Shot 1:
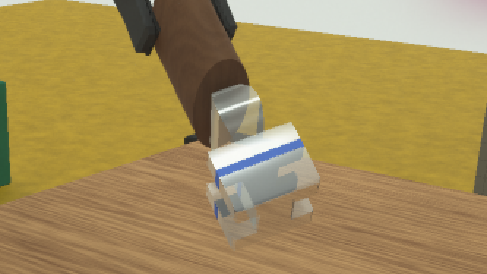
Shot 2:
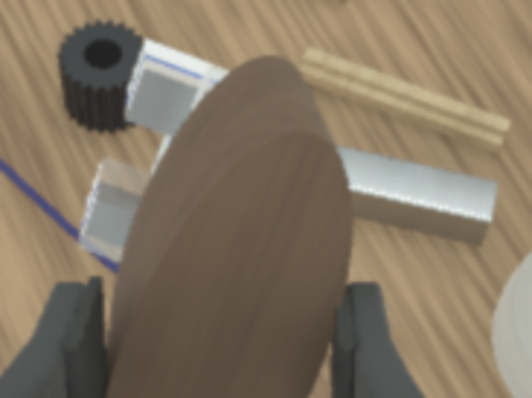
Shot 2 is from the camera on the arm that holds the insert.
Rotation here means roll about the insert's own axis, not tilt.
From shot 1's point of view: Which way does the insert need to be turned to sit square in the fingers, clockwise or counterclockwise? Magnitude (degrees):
clockwise, 22.0°
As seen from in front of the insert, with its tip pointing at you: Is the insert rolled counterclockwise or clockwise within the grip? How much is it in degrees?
counterclockwise, 22.0°
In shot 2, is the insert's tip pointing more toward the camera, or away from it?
away
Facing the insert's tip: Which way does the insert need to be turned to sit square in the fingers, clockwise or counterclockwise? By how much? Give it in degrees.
clockwise, 22.0°
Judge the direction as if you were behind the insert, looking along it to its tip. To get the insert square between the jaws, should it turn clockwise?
no
